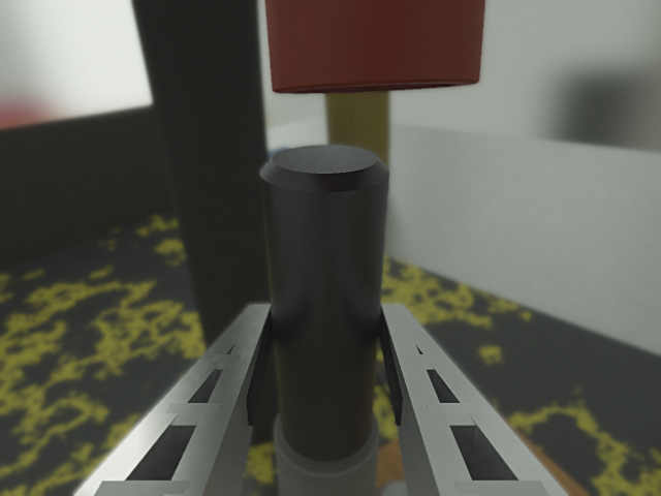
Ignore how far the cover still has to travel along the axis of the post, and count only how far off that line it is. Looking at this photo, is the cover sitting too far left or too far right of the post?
It's sitting too far right.
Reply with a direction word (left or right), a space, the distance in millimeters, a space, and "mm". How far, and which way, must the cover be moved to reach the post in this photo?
left 6.6 mm
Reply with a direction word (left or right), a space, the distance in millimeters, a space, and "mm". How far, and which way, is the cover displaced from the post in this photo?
right 6.6 mm
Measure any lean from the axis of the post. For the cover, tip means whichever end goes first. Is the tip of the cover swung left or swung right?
It's swung right.
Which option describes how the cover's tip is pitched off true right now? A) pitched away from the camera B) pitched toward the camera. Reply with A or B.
B
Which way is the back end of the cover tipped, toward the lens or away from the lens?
Away from the lens
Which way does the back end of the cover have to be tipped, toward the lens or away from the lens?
Toward the lens
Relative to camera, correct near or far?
Far
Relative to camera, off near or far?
Near
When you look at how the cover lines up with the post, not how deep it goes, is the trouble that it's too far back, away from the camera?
No
